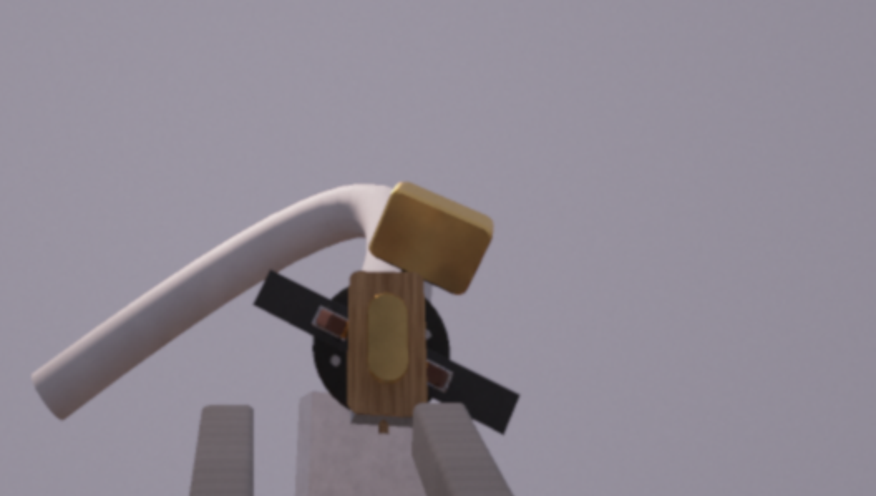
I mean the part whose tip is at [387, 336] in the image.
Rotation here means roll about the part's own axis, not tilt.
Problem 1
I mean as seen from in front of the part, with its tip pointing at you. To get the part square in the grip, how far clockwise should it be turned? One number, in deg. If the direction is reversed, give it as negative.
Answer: 24
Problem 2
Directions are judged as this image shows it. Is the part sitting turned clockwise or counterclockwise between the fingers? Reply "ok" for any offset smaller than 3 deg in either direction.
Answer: Counterclockwise
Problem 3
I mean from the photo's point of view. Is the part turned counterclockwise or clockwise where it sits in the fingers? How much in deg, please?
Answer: 24 deg counterclockwise
